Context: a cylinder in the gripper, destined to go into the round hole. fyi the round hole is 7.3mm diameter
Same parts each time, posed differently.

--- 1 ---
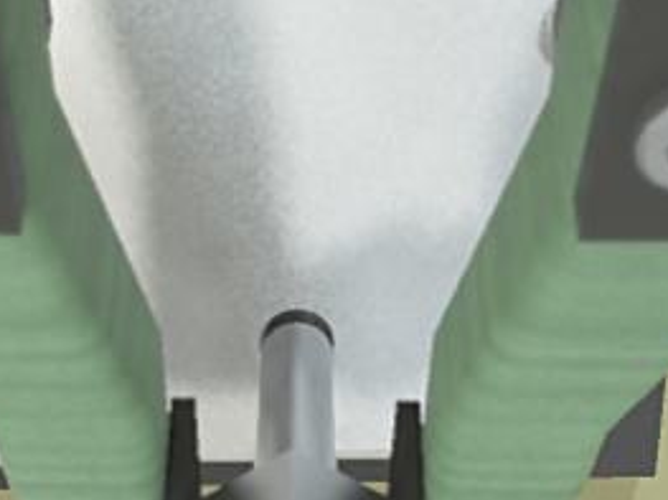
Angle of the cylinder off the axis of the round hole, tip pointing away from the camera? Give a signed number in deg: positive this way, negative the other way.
0
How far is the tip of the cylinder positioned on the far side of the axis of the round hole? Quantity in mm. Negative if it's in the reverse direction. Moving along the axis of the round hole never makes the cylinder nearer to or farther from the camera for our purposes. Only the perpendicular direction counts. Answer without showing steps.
0.0
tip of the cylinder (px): (297,354)
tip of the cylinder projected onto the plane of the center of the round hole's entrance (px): (297,344)
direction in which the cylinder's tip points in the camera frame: [0.03, -0.53, 0.84]

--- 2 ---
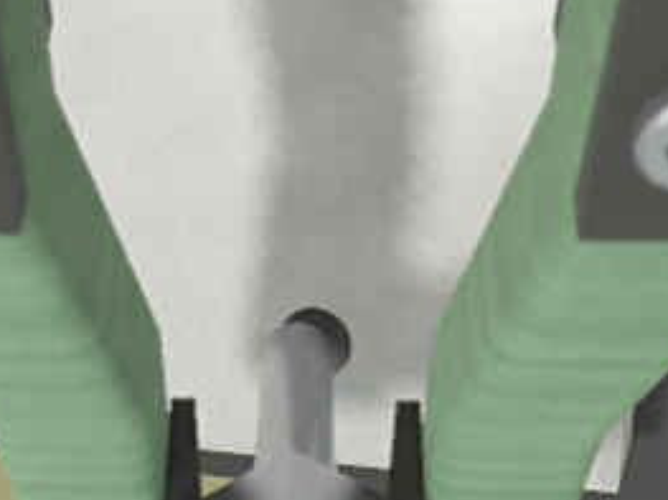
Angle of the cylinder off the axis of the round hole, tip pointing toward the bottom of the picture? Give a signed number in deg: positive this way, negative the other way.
-1
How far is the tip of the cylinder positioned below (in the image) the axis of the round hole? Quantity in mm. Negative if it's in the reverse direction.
0.7
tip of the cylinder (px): (297,354)
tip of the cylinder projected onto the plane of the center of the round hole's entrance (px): (301,348)
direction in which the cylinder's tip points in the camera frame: [0.03, -0.53, 0.84]

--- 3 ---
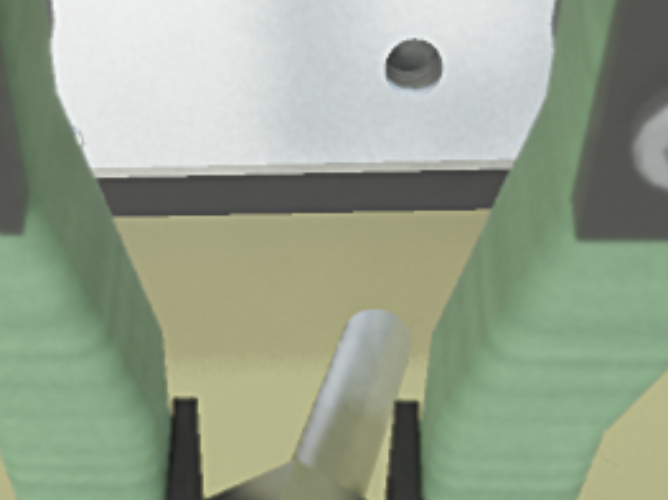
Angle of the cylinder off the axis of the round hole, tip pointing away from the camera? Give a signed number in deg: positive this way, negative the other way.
-2
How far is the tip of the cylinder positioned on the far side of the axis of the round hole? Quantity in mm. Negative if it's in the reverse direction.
7.9
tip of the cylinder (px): (377,341)
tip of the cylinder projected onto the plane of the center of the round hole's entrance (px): (359,142)
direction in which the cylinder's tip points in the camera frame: [0.22, -0.57, 0.79]
